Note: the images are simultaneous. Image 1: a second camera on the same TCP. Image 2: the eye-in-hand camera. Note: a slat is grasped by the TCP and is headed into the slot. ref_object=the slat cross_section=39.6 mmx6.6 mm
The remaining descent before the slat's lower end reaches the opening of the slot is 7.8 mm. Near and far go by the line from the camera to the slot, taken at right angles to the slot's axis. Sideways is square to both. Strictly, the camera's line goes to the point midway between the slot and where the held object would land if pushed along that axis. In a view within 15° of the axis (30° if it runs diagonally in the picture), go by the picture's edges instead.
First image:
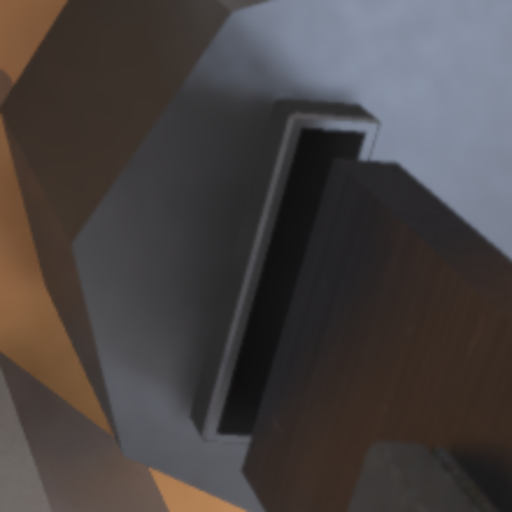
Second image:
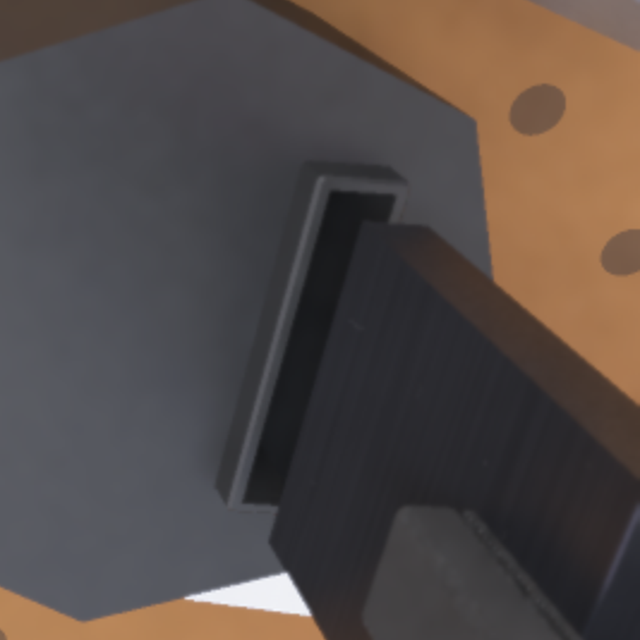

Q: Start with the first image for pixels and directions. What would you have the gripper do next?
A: It's lined up and straight, so guide it straight in.
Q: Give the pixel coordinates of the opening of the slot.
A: x=287, y=291
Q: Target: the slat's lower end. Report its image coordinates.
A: x=313, y=324
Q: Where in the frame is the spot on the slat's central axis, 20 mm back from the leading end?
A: x=396, y=427
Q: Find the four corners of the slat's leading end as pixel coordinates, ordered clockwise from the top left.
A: x=333, y=157, x=396, y=161, x=296, y=473, x=240, y=470
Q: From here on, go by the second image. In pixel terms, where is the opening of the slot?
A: x=315, y=357
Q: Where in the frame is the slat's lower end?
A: x=342, y=392
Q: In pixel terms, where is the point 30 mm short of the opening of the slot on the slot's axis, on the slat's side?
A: x=437, y=509
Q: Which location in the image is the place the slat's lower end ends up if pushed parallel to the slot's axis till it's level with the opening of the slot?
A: x=315, y=357
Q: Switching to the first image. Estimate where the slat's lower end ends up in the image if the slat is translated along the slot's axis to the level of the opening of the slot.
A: x=287, y=291
